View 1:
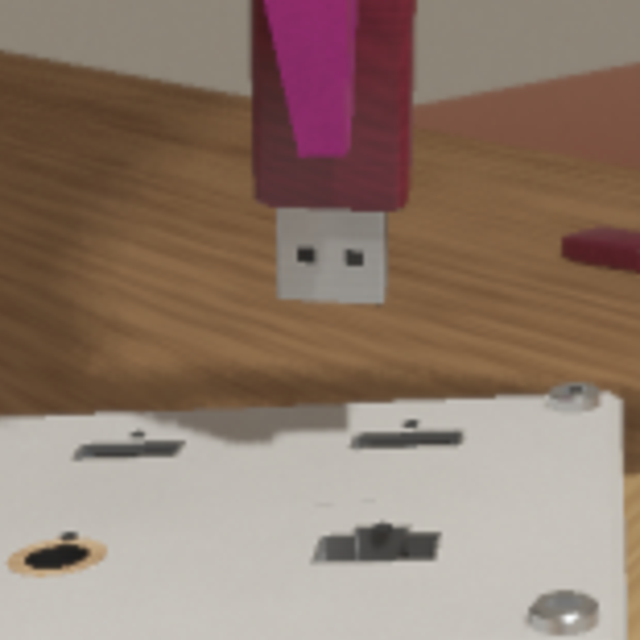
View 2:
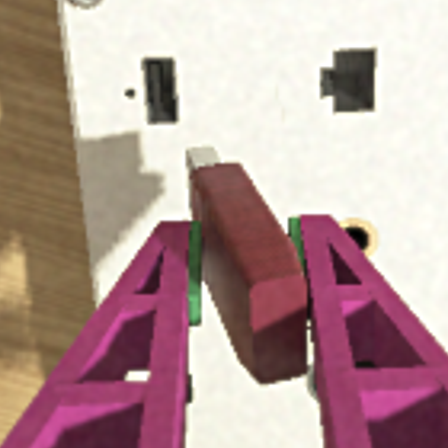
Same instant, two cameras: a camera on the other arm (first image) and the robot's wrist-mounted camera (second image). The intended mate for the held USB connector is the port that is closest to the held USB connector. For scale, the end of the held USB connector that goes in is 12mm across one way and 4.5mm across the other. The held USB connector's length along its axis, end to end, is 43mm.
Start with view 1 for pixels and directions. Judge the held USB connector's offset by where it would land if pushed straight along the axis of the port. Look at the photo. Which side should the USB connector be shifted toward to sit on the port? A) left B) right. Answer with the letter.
B
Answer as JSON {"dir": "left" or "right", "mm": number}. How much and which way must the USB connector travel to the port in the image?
{"dir": "right", "mm": 7.3}
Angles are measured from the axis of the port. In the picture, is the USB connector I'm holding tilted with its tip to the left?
Yes
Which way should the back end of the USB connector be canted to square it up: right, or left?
It should be canted left.
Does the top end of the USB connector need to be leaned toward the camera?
No
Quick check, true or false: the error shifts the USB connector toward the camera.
True
